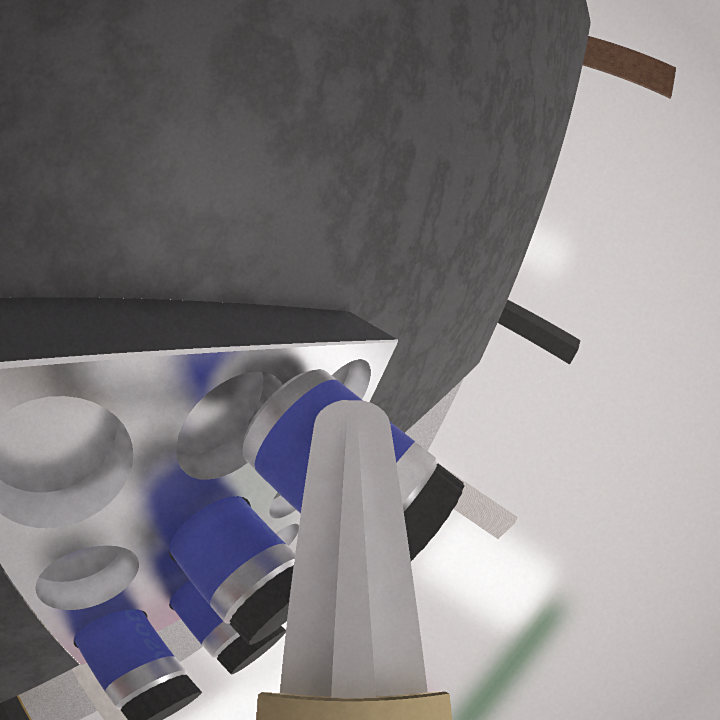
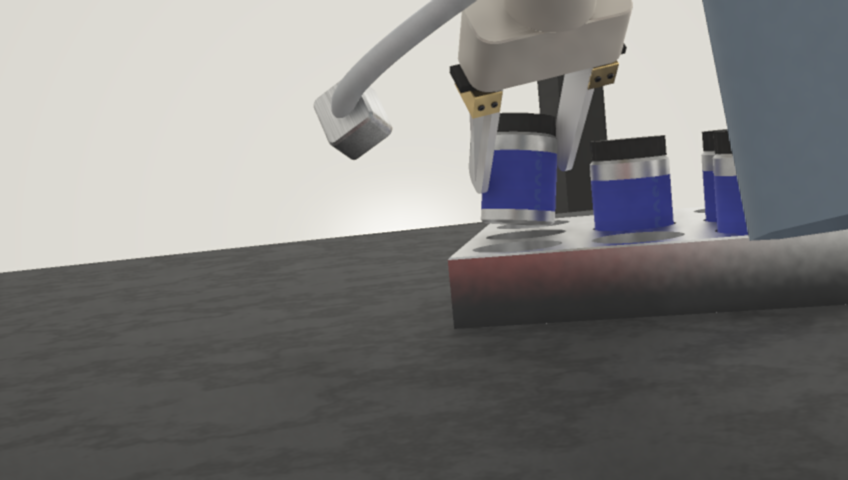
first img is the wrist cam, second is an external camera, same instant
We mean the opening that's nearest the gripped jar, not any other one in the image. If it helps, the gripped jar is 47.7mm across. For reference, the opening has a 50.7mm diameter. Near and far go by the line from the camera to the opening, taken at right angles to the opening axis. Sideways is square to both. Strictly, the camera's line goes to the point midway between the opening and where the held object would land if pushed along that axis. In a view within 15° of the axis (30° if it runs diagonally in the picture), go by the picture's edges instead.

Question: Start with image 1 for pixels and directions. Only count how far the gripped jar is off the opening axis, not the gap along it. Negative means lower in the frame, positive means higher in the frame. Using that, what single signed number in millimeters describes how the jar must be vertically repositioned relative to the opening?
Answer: -17.8 mm
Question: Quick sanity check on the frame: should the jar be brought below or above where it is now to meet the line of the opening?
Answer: Below
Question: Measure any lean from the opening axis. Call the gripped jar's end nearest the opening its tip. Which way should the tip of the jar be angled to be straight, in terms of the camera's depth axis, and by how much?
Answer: Away from the camera, 9.5°
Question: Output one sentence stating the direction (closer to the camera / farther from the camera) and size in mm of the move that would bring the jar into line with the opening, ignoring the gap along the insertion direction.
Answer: Move it 10.1 mm closer to the camera.
